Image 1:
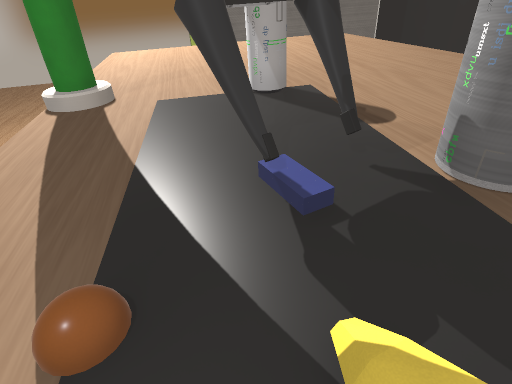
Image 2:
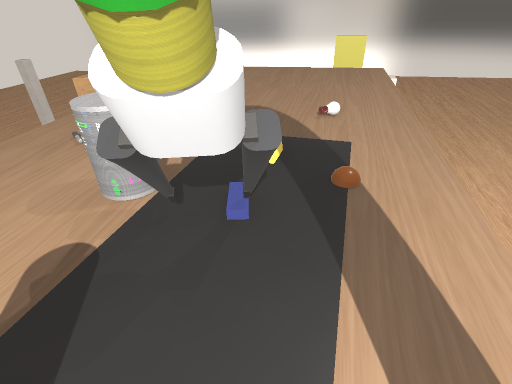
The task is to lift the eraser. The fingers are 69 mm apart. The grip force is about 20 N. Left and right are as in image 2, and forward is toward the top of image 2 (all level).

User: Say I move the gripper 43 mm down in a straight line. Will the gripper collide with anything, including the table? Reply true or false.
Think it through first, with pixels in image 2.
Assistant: Path of the gripper's tip: (210, 195) to (214, 227)
Height above the table: 21 mm to -22 mm
After 6 mm, a finger hits the eraser at (248, 201).
Answer: true
